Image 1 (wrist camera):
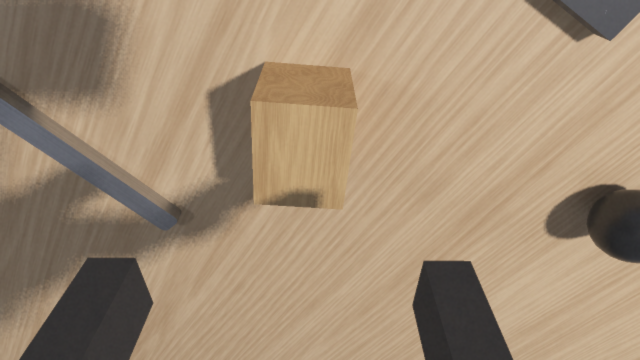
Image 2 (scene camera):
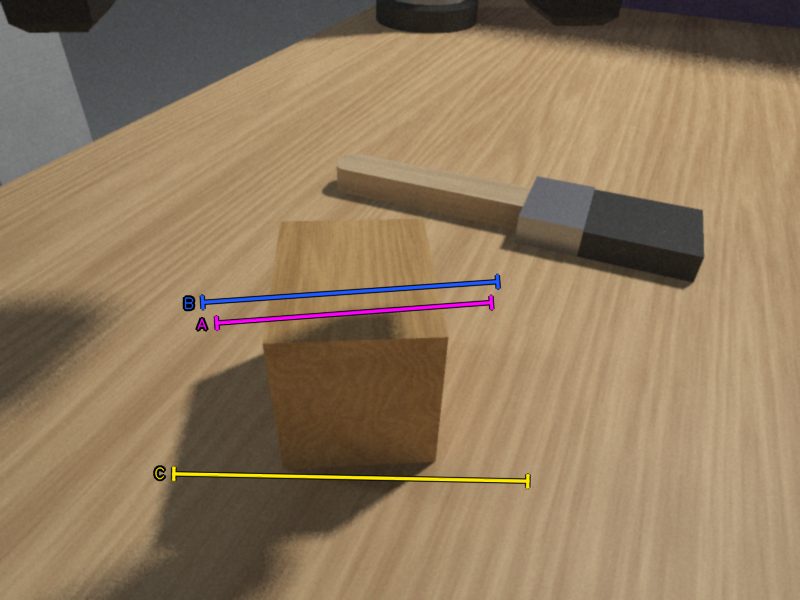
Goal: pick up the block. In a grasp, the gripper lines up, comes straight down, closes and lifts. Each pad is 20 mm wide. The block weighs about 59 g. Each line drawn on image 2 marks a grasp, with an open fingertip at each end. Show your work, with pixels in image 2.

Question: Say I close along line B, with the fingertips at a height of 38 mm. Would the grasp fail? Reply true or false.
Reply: Open fingertips: [202, 302] and [497, 281]
Way in: clear.
The fingers overlap it by 8 mm from their tips.
Width at the pads: 42 mm
Once gripped, the pads press on it head-on.
Weight: about 59 g
Center of mass: [356, 338], 2 mm horizontally from the middle of where it's gripped
The pads can hold that.
Answer: false
